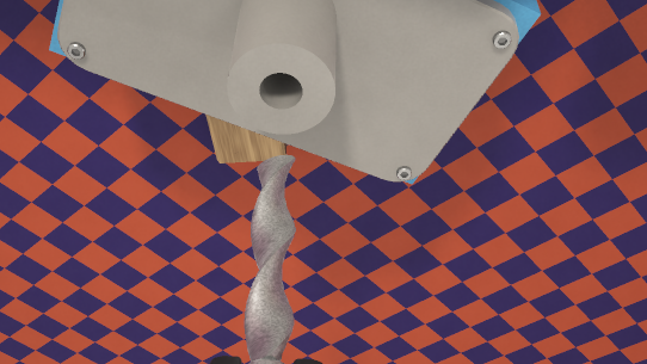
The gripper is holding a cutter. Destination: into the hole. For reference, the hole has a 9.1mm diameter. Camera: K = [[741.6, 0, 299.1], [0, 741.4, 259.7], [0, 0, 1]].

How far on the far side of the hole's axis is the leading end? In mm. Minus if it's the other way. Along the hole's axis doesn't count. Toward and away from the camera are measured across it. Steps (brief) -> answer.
Leading end at (276, 163), hole at (281, 91)
Gap along the axis ≈ 9.3 mm
Pushed straight in, it lands at (278, 136)
Its miss has a component of 44.8 px away from the camera
Scale that way ≈ 3.76 px/mm
Offset = 44.8 / 3.76 = 11.9 mm
So: +11.9
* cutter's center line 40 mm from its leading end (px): (269, 314)
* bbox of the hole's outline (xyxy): [259, 72, 302, 109]
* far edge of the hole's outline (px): (279, 109)
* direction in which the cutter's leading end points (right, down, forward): [0.01, -0.75, 0.66]
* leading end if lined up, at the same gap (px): (278, 118)
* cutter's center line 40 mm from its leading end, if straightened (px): (262, 312)
